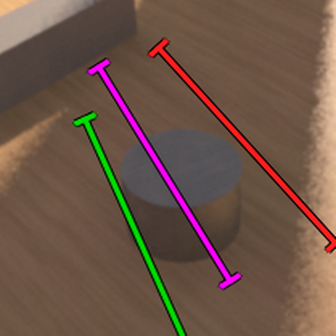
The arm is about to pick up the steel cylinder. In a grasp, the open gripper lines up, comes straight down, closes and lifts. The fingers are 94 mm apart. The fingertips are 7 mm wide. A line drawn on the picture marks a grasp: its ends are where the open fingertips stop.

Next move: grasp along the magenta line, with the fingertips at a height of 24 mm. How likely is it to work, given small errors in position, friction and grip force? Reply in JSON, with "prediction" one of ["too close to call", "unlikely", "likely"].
{"prediction": "unlikely"}
